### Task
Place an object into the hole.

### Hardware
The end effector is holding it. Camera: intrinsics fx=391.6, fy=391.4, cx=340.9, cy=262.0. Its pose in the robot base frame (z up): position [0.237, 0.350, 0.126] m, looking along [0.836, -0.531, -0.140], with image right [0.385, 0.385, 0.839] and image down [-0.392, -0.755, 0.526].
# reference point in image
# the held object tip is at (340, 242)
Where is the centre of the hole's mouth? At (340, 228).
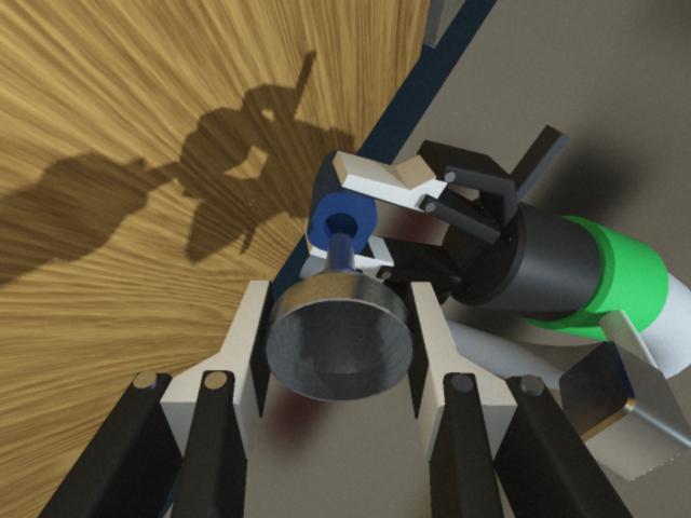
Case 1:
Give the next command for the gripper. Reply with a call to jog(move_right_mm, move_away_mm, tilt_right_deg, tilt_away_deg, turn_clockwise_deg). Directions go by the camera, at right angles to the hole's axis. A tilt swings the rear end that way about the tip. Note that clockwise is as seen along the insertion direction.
jog(0.0, 0.0, 0, 0, 0)
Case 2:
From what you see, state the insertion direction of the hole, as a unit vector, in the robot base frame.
[0.91, 0.00, -0.41]
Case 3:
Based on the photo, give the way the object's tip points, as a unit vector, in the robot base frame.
[0.91, 0.00, -0.41]
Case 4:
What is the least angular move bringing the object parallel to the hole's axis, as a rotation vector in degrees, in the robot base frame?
[0, 0, 0]
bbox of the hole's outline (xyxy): [323, 212, 357, 242]
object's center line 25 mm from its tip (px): (340, 282)
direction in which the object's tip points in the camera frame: [0.00, -0.57, 0.82]
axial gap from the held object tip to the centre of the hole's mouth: 11.6 mm
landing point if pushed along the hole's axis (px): (340, 228)
